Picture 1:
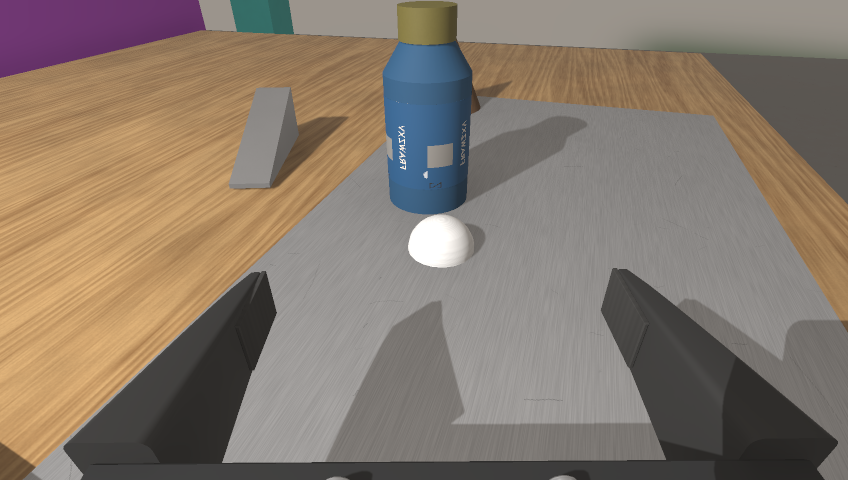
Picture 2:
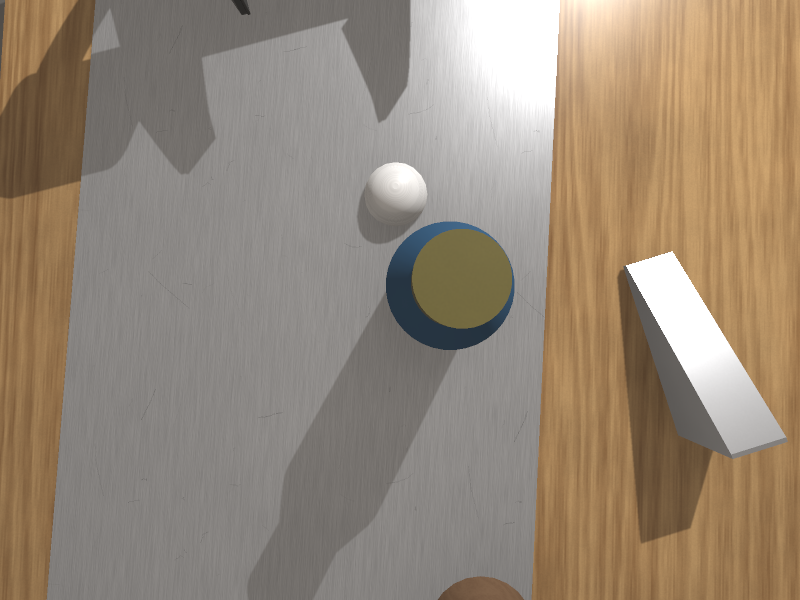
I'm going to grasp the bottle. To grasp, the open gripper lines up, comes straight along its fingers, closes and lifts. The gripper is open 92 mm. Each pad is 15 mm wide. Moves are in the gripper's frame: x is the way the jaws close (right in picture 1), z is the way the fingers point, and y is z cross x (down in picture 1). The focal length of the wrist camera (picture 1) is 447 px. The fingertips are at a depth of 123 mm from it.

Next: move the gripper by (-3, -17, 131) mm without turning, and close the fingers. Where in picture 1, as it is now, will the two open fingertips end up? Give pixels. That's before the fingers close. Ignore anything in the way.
(333, 94) and (518, 92)

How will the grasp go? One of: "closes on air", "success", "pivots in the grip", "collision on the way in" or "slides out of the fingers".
success

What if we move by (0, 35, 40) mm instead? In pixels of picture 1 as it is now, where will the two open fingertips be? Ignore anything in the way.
(318, 293) and (552, 291)

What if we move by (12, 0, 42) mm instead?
(338, 214) and (599, 212)

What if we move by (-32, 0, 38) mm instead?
(210, 221) and (475, 219)
